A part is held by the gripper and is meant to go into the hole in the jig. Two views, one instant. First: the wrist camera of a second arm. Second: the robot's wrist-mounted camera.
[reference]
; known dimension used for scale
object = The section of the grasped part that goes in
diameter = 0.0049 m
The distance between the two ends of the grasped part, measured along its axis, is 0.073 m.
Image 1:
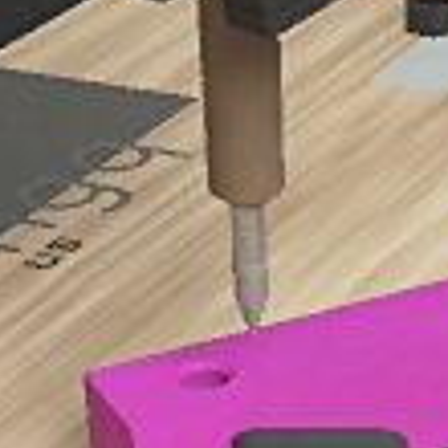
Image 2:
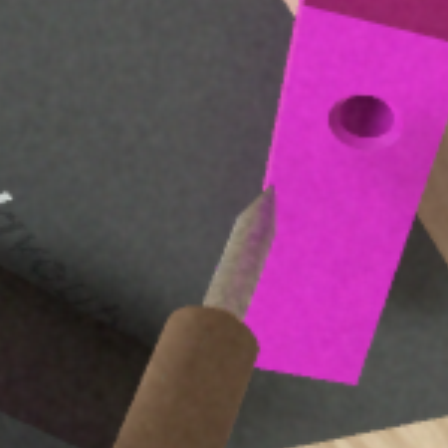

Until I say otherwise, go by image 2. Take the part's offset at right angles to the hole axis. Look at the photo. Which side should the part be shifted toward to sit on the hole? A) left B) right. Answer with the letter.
B

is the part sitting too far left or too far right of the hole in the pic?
too far left

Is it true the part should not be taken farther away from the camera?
Yes

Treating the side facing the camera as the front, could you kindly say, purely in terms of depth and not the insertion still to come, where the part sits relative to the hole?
Behind it

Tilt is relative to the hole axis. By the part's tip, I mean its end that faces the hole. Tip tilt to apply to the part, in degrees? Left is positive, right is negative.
+9°

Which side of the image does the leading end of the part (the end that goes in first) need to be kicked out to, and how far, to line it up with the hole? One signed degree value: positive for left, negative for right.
9°

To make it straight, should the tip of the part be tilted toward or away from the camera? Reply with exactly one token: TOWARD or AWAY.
TOWARD
